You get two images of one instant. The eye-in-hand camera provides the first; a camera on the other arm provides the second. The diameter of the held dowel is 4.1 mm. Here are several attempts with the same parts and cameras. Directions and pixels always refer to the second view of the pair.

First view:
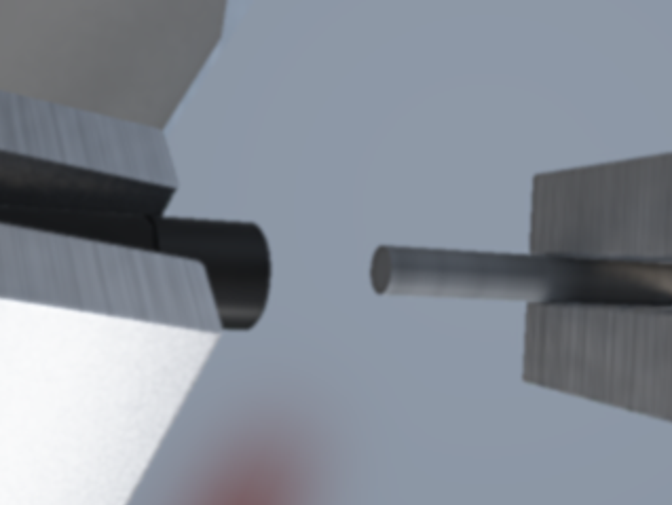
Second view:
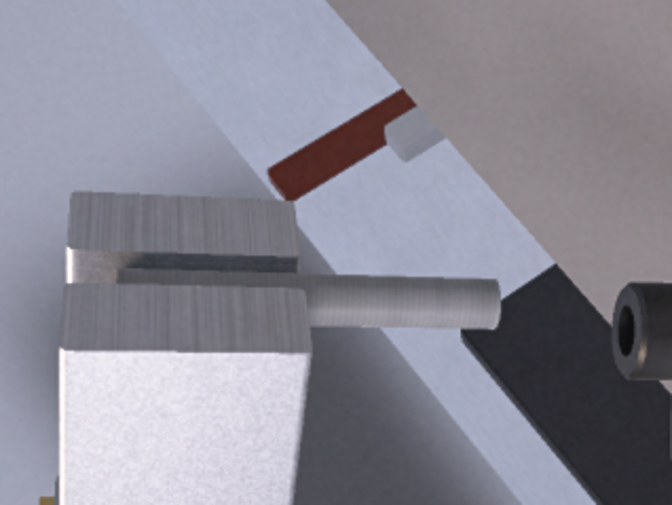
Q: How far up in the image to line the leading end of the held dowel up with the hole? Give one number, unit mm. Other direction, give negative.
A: -2
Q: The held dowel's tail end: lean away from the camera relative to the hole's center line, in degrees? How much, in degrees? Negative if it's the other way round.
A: 0.0
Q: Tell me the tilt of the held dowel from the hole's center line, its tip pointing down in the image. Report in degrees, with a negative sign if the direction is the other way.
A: 0.0
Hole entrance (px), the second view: (626, 330)
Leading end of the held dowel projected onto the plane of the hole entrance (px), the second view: (628, 306)
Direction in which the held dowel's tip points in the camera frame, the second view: [0.95, 0.03, 0.33]

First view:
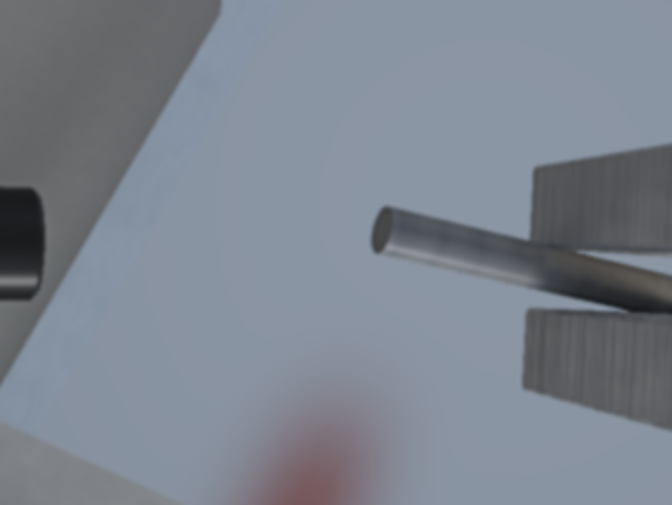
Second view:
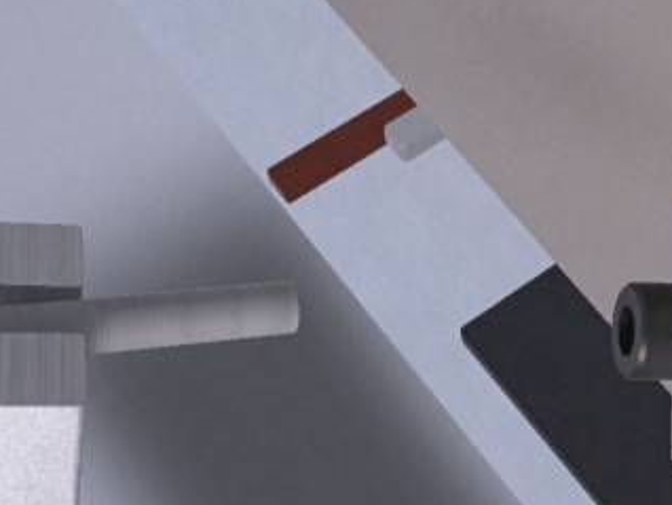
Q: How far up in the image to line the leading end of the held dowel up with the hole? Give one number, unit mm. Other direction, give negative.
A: -1
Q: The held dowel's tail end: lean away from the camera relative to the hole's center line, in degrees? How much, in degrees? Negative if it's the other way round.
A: -9.0
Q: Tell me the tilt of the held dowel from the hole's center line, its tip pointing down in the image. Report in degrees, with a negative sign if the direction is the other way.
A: -6.7
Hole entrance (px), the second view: (626, 330)
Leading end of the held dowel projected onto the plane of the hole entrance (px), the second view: (623, 313)
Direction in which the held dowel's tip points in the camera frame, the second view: [0.88, -0.09, 0.47]
